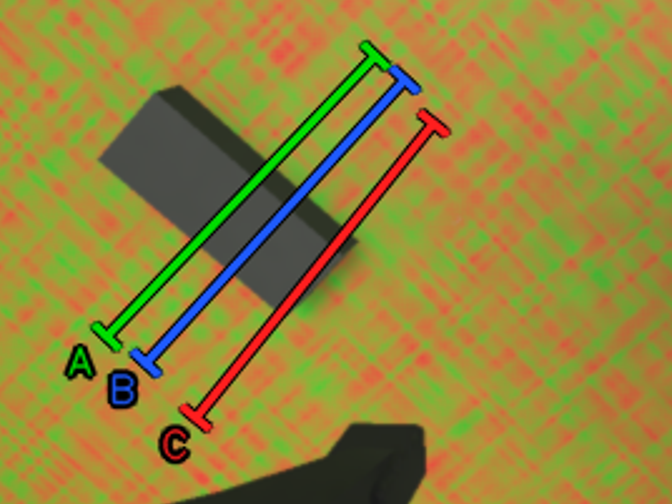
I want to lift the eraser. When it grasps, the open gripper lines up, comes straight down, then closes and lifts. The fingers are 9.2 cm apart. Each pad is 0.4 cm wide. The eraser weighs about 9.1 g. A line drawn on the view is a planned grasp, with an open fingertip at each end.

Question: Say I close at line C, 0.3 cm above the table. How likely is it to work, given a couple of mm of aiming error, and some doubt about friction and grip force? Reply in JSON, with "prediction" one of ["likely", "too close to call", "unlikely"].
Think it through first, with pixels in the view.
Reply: Open fingertips: [195, 418] and [433, 123]
Way in: clear.
The fingers overlap it by 0.8 cm from their tips.
Width at the pads: 2.0 cm
Once gripped, the pads press on it head-on.
Weight: about 9.1 g
Center of mass: [232, 202], 2.3 cm horizontally from the middle of where it's gripped
The pads can hold that.
Answer: {"prediction": "likely"}
